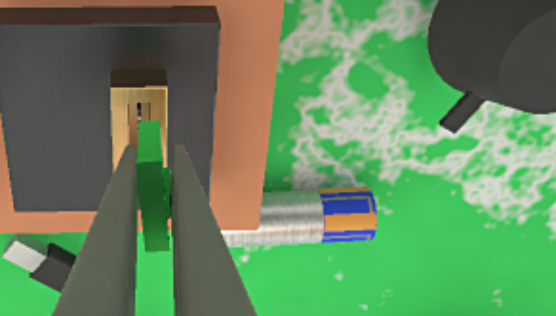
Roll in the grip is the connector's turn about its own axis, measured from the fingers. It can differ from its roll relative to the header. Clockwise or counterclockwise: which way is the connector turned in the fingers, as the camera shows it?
counterclockwise

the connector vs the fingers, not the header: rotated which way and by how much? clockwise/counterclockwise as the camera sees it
counterclockwise, 5°

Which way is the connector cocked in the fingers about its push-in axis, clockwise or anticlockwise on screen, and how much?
anticlockwise, 5°

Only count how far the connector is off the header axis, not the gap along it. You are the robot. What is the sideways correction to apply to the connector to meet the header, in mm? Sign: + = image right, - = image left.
-3.0 mm

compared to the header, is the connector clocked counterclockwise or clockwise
counterclockwise

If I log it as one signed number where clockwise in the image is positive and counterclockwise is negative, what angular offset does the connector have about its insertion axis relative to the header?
-5°

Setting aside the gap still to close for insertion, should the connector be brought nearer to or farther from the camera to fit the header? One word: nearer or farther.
farther

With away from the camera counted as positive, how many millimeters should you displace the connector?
1.1 mm

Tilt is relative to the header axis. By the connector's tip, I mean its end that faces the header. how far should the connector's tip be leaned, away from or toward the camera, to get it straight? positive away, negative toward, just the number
-6°
